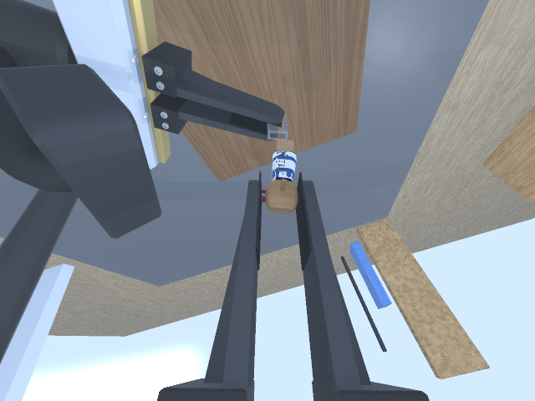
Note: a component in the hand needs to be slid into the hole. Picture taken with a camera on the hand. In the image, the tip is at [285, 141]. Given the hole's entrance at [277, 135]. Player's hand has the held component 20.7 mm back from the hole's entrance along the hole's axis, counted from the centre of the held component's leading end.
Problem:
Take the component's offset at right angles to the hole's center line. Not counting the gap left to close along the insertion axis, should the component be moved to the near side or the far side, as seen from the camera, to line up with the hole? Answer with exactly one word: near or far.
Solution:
far
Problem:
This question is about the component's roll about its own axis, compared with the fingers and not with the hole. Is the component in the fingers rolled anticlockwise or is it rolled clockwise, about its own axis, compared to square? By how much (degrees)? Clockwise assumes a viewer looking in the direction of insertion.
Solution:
clockwise, 3°
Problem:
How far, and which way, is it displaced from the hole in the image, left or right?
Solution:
4.2 mm right
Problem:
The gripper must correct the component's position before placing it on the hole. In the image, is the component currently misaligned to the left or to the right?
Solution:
To the right
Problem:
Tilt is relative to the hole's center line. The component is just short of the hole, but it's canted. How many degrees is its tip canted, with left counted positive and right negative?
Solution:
-7°
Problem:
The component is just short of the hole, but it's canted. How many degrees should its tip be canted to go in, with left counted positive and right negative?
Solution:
+7°
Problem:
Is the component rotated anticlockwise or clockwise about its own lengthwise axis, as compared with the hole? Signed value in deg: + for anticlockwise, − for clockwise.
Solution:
1
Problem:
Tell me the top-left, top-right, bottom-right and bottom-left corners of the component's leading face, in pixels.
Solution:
[277, 138], [293, 140], [292, 144], [277, 142]
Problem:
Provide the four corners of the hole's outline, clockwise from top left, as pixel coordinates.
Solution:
[270, 132], [286, 133], [285, 138], [269, 138]
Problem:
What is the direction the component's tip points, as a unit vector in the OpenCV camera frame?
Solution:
[0.10, -0.80, 0.59]
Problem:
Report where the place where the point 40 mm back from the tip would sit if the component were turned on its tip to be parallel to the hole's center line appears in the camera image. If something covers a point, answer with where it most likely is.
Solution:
[292, 194]
